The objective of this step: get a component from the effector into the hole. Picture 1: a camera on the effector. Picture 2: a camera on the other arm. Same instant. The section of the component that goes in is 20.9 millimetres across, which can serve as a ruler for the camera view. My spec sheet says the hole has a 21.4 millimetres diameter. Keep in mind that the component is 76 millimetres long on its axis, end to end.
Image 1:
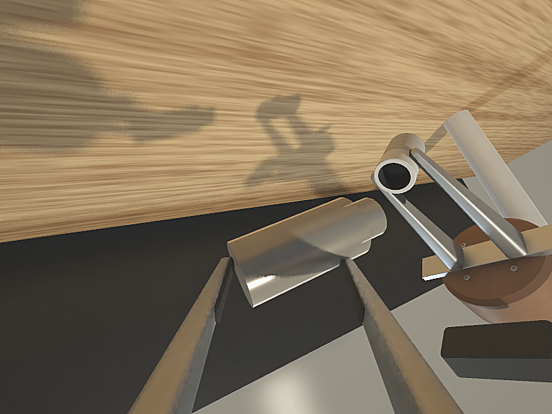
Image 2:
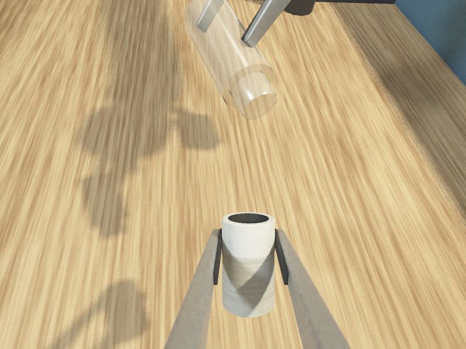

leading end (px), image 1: (373,215)
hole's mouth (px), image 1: (393,176)
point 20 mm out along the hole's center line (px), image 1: (387,192)
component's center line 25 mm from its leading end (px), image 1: (333,232)
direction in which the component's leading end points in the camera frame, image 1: [0.89, -0.34, 0.31]
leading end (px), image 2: (260,107)
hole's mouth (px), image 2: (248,217)
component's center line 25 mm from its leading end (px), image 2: (240,74)
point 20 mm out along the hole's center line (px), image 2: (248,179)
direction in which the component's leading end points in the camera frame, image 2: [0.41, 0.85, -0.33]
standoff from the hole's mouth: 58.1 mm
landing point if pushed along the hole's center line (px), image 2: (259,215)
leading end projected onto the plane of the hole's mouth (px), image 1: (396,165)
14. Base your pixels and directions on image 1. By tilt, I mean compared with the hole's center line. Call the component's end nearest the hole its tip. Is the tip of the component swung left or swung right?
It's swung right.
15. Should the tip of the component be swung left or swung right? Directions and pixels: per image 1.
It should be swung left.
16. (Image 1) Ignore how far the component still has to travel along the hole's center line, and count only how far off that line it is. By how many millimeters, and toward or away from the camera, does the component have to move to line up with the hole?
9.0 mm away from the camera.
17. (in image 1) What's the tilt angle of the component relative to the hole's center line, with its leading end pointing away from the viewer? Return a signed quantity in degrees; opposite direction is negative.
-9
